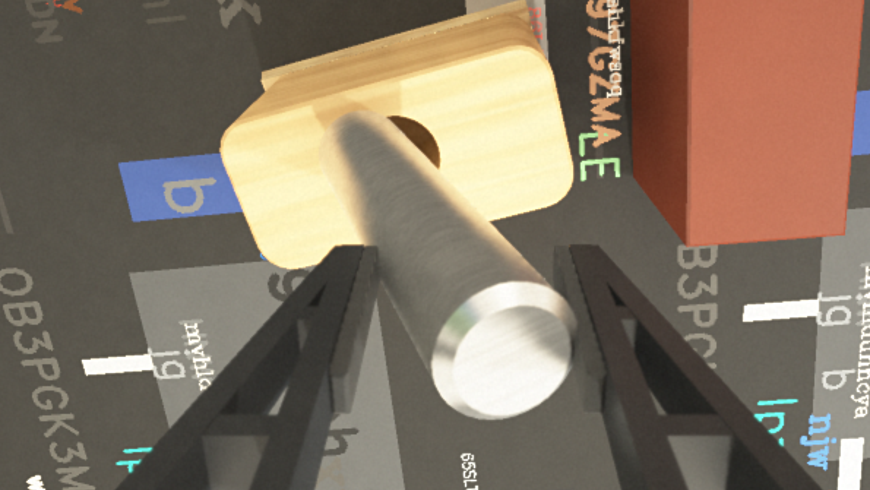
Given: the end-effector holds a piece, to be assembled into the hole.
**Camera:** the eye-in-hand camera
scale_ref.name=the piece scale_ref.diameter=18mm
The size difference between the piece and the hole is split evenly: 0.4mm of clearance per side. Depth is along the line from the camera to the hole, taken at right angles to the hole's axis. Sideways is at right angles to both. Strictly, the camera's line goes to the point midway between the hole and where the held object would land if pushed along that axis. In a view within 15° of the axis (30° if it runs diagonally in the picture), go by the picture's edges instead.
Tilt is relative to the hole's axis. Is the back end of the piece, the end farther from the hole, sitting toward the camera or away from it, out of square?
Toward the camera
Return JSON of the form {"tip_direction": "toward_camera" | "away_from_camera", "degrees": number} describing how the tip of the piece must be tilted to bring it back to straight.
{"tip_direction": "toward_camera", "degrees": 7}
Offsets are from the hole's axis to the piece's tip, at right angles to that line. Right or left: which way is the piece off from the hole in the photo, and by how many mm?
Left, 7.8 mm
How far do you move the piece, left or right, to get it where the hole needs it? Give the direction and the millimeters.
7.8 mm right
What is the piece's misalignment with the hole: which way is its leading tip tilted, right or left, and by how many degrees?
Left, 17 degrees
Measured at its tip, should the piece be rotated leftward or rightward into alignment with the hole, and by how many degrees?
Rightward, 17°
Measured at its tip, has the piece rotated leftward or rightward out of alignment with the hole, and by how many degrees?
Leftward, 17°
